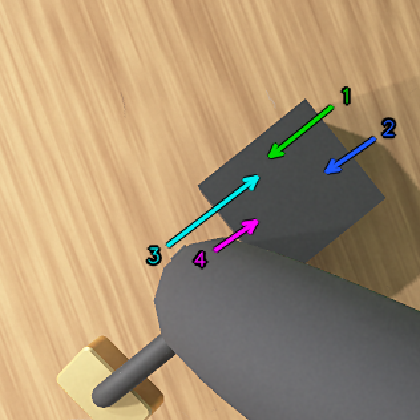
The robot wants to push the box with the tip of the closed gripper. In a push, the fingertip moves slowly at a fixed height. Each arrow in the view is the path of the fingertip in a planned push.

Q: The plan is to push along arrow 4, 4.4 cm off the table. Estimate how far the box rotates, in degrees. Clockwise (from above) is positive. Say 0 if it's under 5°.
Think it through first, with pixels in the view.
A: The push goes from [215, 249] to [255, 221].
In the view, it goes mostly right.
The center of mass is at [290, 195].
The push's line passes through the center of mass.
Pushing right, through the center of mass, slides it with almost no turn.
Answer: 0
